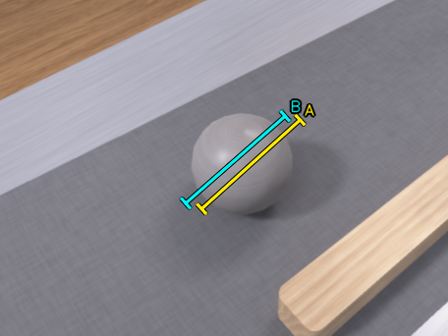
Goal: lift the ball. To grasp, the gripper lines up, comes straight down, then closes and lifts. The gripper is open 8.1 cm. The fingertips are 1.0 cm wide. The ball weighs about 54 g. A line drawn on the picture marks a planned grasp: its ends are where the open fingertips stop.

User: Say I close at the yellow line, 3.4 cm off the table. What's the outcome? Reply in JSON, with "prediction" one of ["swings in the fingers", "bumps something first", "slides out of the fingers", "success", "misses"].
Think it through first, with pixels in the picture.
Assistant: Open fingertips: (201, 208) and (300, 119)
Way in: clear.
The fingers overlap it by 2.1 cm from their tips.
Width at the pads: 5.3 cm
Once gripped, the pads press on it about 15° from head-on.
Weight: about 54 g
Center of mass: (242, 163), 0.7 cm horizontally from the middle of where it's gripped
The pads can hold that.
Answer: {"prediction": "success"}
